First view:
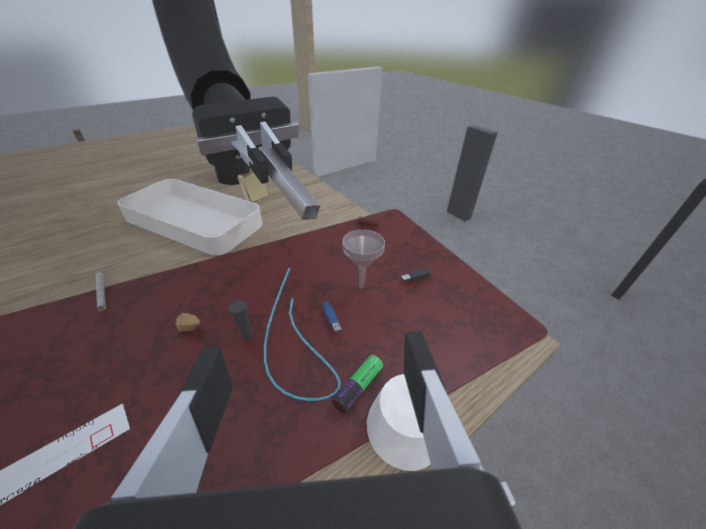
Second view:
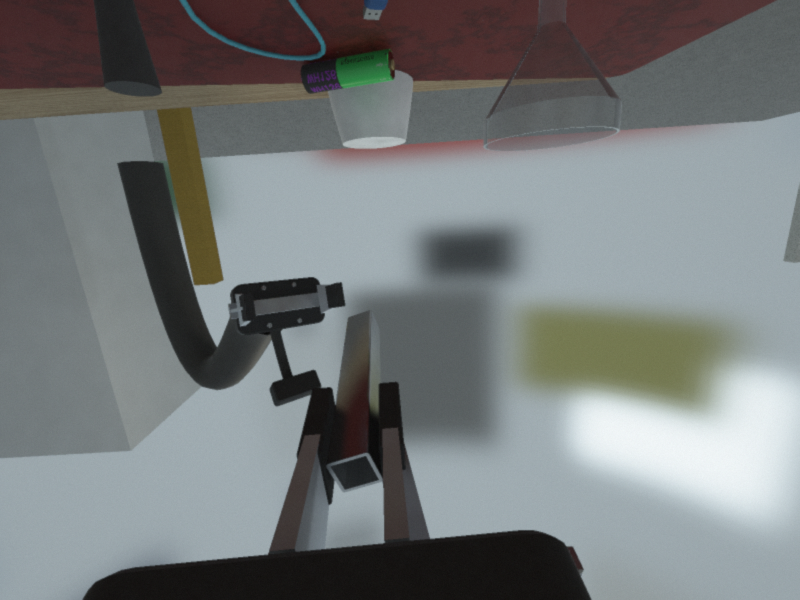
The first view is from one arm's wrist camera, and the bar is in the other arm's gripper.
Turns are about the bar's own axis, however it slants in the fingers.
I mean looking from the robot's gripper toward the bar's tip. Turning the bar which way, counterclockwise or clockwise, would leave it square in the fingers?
clockwise
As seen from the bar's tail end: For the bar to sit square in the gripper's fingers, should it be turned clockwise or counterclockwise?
clockwise
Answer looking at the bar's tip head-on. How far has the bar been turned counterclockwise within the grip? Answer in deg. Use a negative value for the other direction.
-15.8
